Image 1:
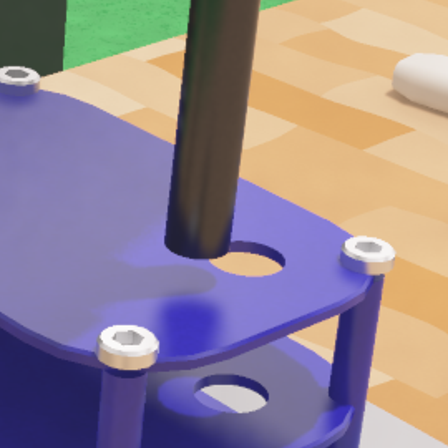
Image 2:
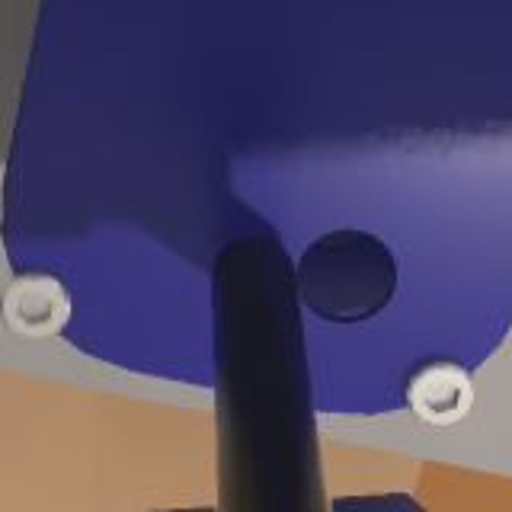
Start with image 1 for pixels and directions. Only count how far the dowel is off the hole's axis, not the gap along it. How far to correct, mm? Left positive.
-6.1 mm

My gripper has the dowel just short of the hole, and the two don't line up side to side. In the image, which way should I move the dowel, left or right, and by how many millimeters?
Right, 6.1 mm

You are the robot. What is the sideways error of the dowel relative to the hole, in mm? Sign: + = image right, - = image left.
-6.1 mm

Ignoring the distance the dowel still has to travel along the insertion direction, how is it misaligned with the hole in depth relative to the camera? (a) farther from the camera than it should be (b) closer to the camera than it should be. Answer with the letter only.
b

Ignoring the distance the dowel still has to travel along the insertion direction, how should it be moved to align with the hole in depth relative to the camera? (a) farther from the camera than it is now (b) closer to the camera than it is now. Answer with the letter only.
a

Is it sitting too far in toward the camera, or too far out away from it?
Too far in toward the camera
